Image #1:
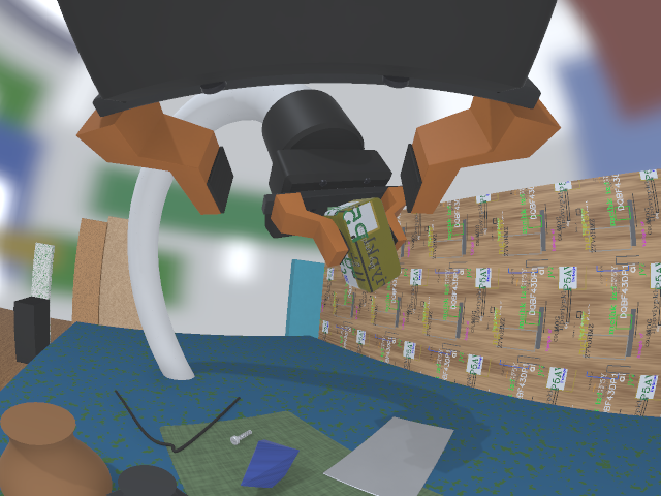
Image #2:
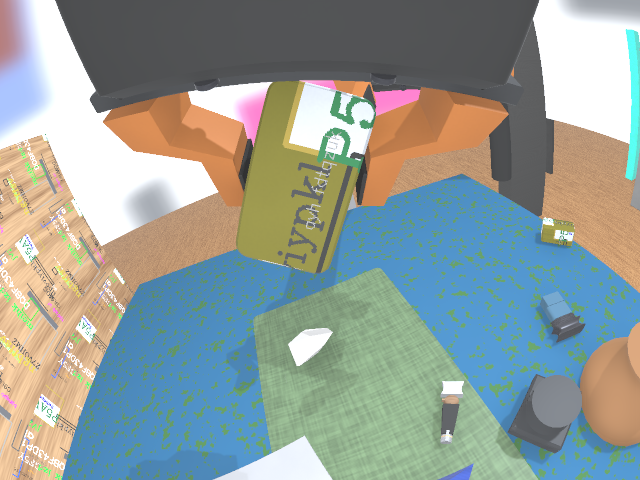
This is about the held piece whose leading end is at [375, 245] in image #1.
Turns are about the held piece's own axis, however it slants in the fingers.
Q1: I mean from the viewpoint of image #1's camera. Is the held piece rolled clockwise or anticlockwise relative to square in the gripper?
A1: Anticlockwise
